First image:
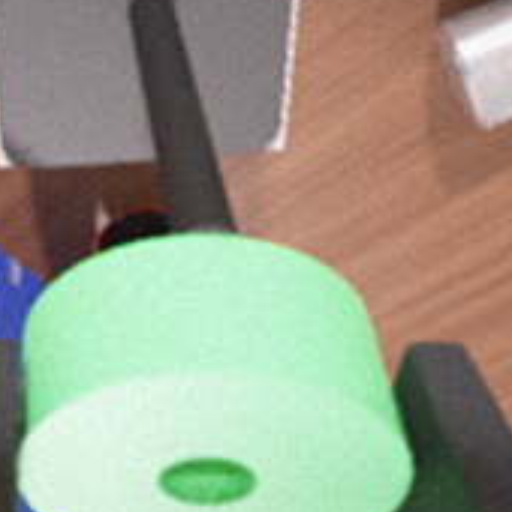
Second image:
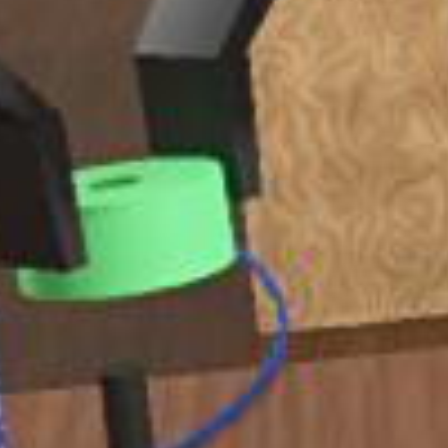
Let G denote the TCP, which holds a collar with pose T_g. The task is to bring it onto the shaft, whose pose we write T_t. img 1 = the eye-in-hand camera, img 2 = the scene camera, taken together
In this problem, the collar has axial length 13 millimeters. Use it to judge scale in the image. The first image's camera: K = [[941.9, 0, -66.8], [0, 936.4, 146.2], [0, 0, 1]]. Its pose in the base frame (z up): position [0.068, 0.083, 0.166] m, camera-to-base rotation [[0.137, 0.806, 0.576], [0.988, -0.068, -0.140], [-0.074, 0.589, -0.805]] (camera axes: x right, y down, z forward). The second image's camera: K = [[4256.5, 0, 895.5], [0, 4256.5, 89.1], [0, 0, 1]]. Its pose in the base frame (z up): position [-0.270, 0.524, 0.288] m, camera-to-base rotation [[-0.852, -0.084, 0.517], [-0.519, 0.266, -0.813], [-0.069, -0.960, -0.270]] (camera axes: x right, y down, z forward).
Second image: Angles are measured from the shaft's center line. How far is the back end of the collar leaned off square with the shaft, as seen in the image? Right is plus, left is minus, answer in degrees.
-2°
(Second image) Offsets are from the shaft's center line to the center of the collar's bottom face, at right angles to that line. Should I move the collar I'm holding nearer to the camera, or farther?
I should move it nearer.
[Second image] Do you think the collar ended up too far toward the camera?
No
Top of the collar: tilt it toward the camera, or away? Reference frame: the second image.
Toward
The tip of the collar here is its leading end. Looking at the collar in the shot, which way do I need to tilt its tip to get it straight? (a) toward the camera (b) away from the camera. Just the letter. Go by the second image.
b
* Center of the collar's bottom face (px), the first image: [190, 347]
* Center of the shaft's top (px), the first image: [208, 250]
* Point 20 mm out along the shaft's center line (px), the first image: [245, 408]
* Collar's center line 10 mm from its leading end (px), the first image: [202, 445]
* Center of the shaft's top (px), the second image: [121, 368]
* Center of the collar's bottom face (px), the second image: [128, 273]
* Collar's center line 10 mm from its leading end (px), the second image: [117, 205]
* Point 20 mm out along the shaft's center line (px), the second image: [104, 236]
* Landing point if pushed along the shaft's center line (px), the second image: [139, 361]
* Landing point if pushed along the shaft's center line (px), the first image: [172, 249]
